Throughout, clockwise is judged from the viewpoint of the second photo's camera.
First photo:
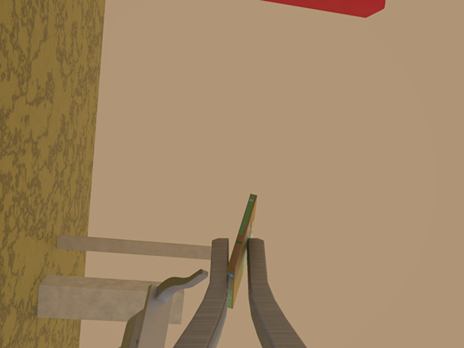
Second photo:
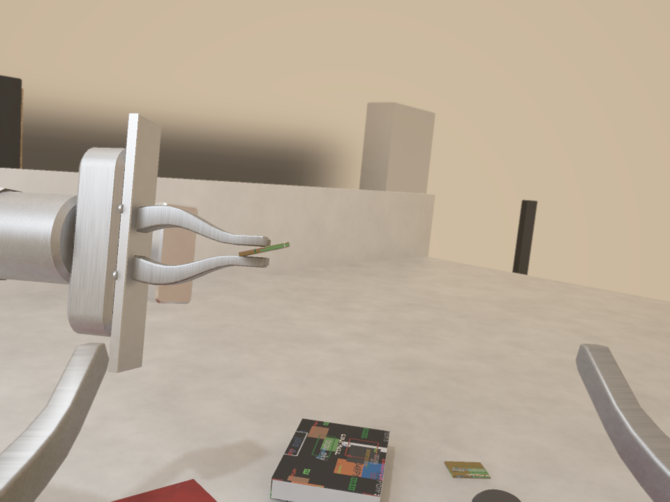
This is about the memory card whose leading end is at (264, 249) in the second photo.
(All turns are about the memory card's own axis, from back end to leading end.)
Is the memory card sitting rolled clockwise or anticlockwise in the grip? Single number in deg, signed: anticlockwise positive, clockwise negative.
16

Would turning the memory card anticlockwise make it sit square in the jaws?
no

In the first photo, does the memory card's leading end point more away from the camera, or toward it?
away
